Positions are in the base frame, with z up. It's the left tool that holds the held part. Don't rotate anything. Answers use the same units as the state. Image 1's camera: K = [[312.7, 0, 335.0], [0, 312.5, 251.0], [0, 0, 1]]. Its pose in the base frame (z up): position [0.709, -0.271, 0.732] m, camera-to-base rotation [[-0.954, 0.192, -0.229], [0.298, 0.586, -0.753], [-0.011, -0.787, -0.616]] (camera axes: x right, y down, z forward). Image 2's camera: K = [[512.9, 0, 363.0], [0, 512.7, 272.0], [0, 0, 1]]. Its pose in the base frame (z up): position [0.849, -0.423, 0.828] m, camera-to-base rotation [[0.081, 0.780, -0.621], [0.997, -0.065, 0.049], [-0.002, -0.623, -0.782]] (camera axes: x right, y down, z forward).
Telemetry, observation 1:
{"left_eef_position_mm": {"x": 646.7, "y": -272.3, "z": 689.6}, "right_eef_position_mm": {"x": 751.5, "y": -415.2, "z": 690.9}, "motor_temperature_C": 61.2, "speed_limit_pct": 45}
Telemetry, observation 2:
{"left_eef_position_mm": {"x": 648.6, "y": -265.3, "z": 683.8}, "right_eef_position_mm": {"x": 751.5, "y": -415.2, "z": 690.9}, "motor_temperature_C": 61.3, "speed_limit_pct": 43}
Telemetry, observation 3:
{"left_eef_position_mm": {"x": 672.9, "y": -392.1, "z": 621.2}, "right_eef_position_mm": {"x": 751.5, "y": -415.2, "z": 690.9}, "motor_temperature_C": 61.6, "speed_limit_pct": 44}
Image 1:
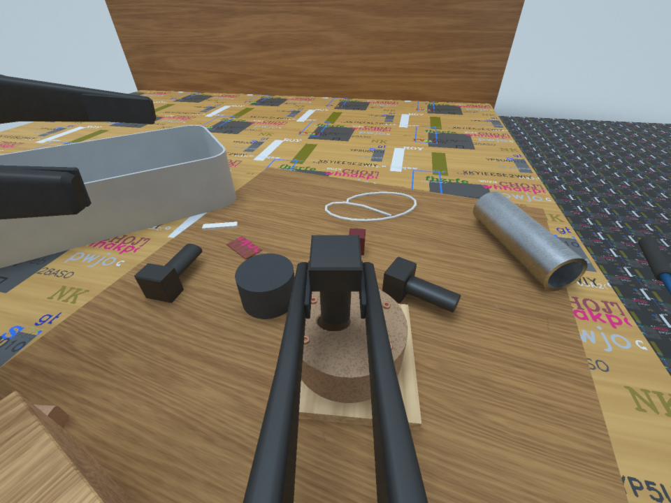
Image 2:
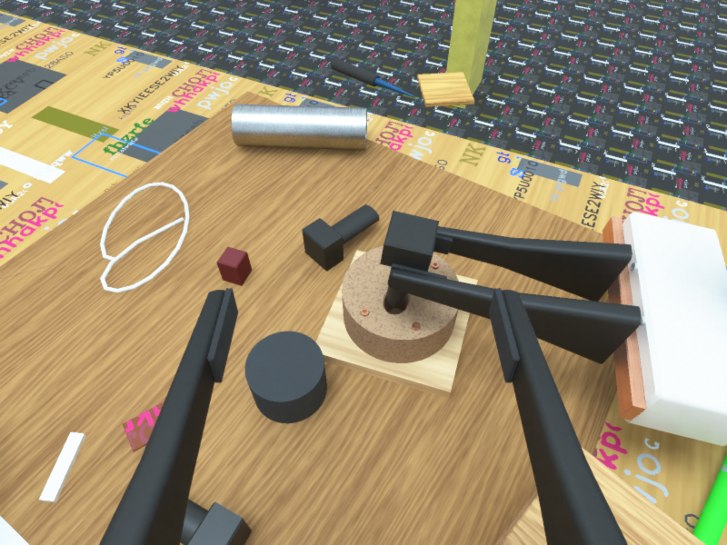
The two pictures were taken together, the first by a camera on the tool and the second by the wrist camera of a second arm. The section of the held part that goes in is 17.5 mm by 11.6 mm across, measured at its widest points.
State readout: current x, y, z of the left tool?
{"x": 672.9, "y": -392.1, "z": 621.2}
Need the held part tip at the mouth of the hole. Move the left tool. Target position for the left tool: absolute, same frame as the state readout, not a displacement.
{"x": 674.4, "y": -392.2, "z": 618.2}
